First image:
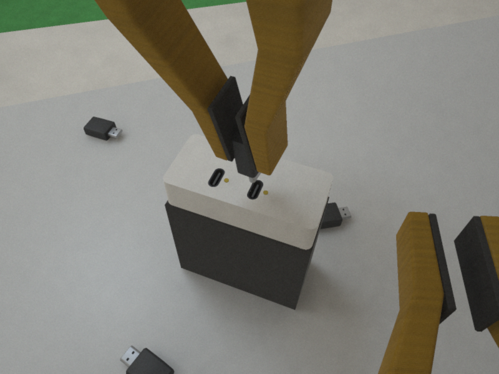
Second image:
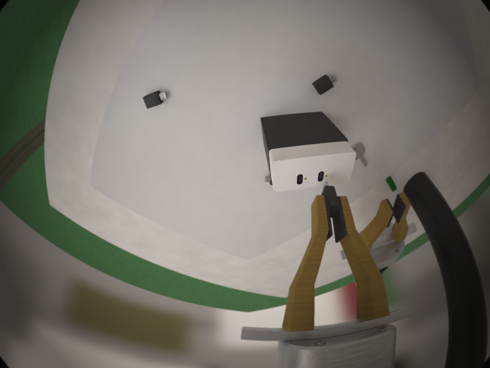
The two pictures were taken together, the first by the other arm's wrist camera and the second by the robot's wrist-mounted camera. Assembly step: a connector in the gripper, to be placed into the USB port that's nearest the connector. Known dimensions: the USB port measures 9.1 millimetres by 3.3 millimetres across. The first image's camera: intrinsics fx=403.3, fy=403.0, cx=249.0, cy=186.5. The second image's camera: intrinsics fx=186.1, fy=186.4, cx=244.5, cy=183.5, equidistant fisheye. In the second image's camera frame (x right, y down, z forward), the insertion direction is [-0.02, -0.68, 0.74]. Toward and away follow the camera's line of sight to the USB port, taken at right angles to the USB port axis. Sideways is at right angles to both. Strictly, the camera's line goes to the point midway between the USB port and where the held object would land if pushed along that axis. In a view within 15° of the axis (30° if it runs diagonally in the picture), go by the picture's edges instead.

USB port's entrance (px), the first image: [255, 189]
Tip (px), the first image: [256, 175]
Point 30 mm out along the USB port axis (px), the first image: [257, 136]
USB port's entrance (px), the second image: [320, 176]
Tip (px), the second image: [325, 184]
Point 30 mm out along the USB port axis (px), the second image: [334, 206]
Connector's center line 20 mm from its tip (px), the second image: [330, 206]
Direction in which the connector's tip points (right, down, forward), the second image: [0.09, -0.72, 0.69]
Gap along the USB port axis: 9.3 mm
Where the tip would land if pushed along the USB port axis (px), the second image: [321, 176]
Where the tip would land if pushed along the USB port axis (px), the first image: [255, 190]
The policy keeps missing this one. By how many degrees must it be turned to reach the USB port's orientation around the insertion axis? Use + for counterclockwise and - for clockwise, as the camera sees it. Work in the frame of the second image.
8°
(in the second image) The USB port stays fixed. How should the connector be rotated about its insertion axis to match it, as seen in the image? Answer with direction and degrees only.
counterclockwise 8 degrees
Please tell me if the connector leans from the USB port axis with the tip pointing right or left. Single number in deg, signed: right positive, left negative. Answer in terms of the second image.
7
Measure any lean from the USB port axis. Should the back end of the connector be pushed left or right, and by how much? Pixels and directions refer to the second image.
Right, 7°
